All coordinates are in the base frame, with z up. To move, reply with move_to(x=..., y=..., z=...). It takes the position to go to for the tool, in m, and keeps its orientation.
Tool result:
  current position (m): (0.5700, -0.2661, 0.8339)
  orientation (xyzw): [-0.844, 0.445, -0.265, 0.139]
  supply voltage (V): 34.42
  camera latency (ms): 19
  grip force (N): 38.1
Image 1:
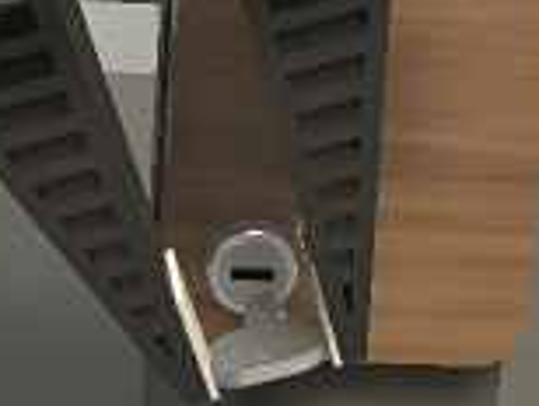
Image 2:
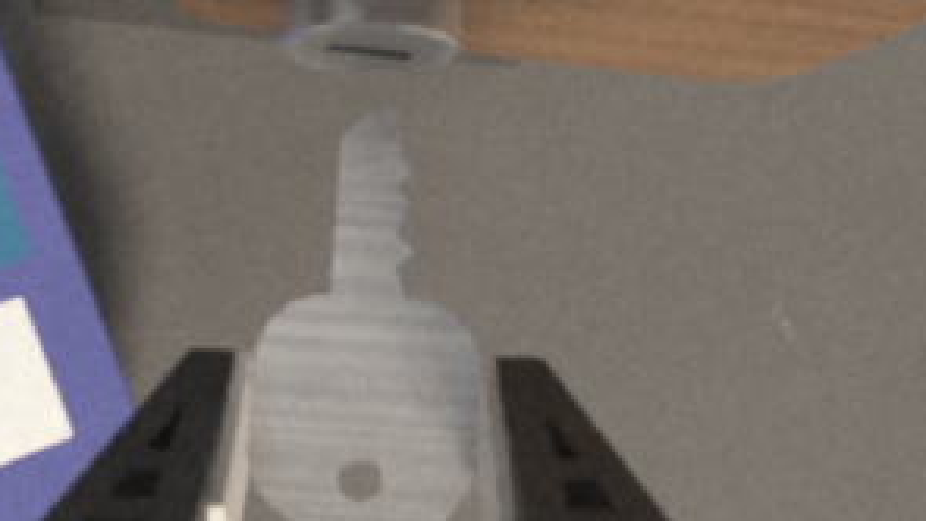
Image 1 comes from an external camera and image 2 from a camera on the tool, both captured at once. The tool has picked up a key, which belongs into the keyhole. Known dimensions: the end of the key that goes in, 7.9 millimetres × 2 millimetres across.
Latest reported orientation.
[-0.844, 0.445, -0.265, 0.139]
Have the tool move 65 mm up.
move_to(x=0.5700, y=-0.2661, z=0.8989)
